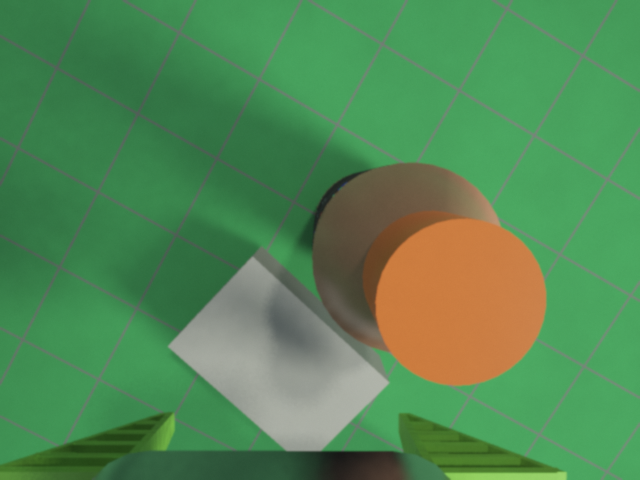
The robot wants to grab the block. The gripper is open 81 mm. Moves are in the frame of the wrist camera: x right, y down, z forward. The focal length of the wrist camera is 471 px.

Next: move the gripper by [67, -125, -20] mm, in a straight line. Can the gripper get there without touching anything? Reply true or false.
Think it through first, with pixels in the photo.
Path of the gripper's tip: [286, 421] to [492, 54]
Height above the table: 58 mm to 64 mm
After 31 mm, the body of the gripper hits the bottle at [416, 342].
Answer: false

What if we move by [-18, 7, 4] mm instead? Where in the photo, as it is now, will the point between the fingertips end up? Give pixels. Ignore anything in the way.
[238, 435]

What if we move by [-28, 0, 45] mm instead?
[233, 383]

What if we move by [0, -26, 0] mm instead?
[286, 349]

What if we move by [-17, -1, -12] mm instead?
[235, 432]

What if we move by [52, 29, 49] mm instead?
[406, 443]

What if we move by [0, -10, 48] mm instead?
[293, 359]

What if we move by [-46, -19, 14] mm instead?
[170, 359]
